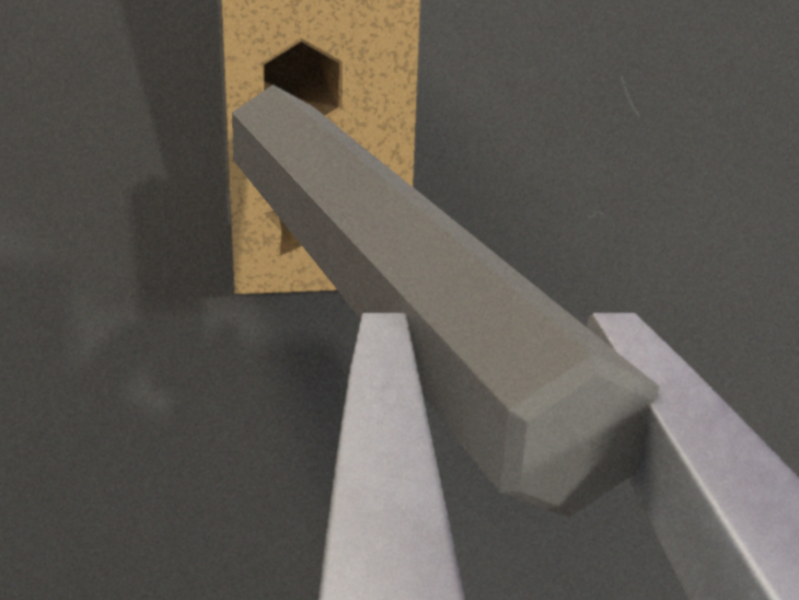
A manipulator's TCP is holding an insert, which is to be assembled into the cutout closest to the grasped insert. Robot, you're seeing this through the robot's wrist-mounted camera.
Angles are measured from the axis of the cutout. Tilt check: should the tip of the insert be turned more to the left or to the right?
right

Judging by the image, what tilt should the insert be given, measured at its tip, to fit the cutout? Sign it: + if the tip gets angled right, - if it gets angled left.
12°

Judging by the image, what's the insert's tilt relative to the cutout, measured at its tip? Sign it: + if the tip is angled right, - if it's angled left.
-12°

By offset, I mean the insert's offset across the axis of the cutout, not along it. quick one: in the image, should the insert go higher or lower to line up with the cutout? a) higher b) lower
b

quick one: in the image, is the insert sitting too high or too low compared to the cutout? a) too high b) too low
a

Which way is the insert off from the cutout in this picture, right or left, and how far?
Left, 8 mm

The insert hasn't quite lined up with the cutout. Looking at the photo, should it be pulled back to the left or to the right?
It should be pulled back to the right.

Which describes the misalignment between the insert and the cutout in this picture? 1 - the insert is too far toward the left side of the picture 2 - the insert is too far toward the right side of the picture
1
